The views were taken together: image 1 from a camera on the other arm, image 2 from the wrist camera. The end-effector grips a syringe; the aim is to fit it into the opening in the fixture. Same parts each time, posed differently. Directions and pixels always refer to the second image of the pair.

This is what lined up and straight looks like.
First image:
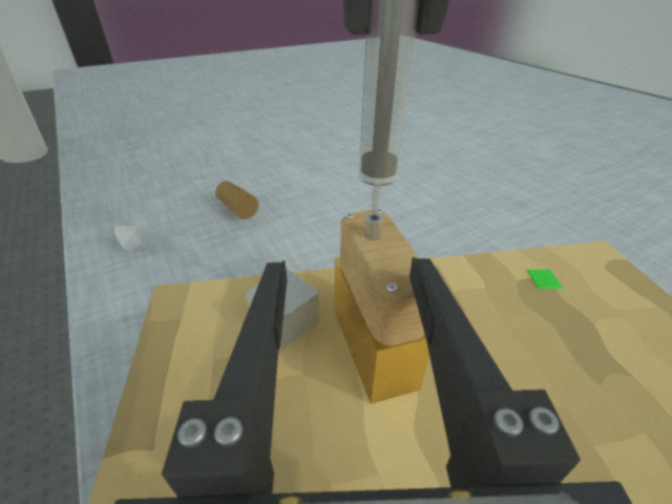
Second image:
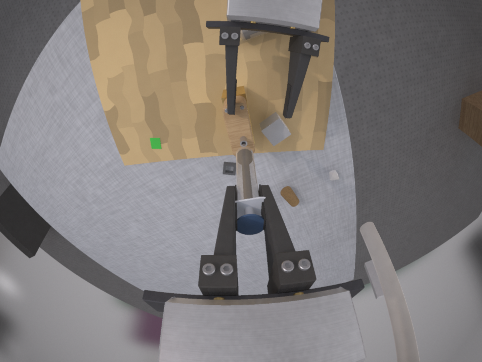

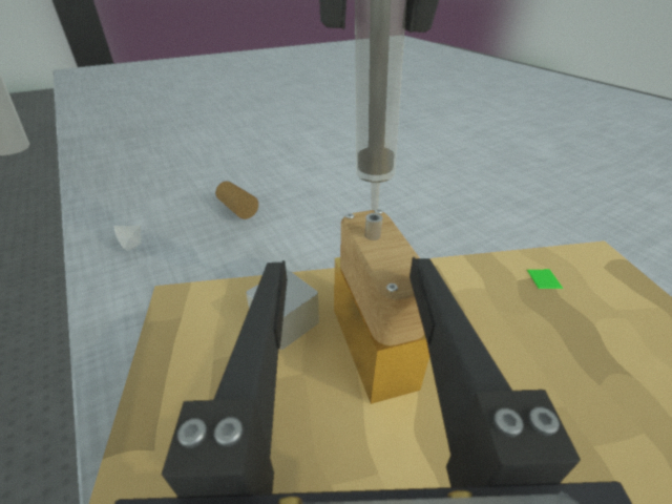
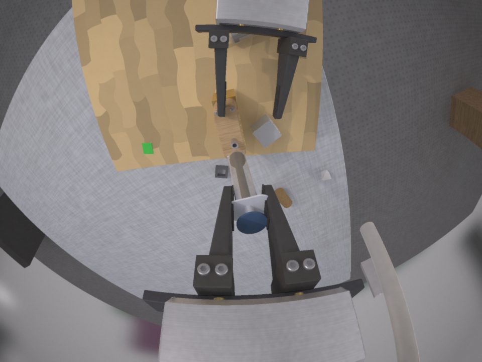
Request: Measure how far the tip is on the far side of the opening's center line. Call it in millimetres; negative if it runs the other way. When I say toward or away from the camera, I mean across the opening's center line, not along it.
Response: +1

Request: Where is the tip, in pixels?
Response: (234, 148)
